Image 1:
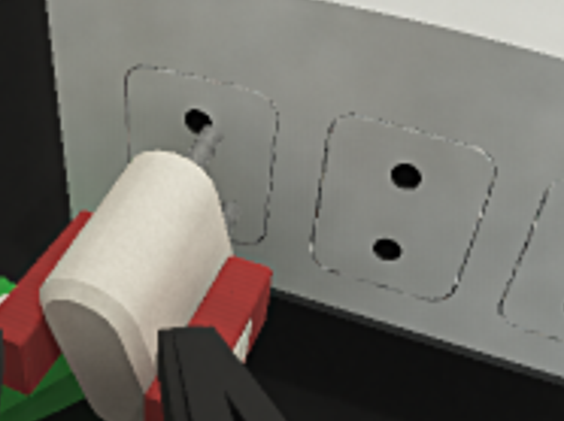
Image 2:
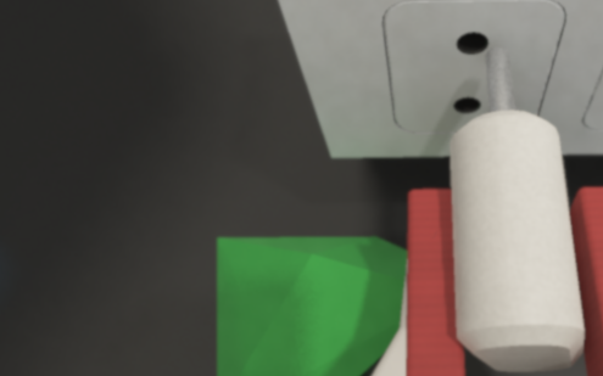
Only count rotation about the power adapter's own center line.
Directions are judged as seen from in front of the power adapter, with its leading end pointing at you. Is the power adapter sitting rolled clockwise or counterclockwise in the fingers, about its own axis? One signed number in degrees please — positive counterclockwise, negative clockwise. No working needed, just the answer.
-14
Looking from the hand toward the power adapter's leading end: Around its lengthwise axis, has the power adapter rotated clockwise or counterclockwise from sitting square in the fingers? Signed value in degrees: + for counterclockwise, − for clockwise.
+14
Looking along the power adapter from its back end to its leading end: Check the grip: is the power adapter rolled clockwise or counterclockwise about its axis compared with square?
Counterclockwise
